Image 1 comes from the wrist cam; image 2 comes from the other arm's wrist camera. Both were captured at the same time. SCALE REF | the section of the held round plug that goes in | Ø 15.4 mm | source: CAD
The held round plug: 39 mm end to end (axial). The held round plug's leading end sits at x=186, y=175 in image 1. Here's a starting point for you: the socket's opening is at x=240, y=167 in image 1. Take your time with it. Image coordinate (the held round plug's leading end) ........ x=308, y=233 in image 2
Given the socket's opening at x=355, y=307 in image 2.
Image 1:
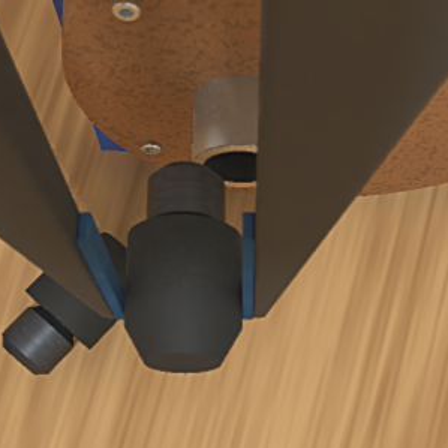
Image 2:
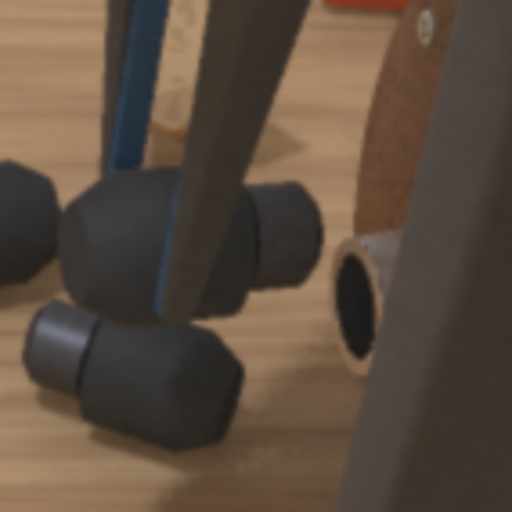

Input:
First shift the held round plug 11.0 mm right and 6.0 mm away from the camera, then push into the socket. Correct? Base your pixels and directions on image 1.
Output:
No. Tilt the held round plug's tail end 5.5° away from the camera, pivoting on its tip. Then make that move, and push it straight in.

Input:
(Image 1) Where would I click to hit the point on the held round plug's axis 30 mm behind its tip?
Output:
x=183, y=318

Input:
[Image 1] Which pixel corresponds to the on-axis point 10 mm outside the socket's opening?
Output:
x=240, y=213

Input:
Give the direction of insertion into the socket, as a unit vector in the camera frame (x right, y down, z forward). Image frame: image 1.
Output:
[0.00, -0.98, 0.17]

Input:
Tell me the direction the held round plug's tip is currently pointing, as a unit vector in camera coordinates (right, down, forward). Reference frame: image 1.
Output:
[-0.01, -0.96, 0.27]

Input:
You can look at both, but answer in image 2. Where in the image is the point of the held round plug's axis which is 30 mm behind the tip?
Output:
x=128, y=249

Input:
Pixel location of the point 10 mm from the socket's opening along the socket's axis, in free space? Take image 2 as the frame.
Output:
x=296, y=318

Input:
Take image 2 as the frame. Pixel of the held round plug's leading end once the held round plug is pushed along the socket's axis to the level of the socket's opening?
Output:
x=336, y=228

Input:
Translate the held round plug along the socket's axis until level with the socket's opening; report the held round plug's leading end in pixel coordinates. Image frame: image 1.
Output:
x=187, y=153

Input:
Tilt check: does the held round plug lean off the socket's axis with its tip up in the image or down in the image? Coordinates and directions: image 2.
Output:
Down

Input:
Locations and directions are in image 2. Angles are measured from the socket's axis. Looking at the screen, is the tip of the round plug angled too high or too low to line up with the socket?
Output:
Too low

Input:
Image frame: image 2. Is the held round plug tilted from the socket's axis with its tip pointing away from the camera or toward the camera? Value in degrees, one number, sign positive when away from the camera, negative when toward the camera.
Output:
+3.8

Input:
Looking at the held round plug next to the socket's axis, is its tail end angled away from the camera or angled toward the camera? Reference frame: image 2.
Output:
Toward
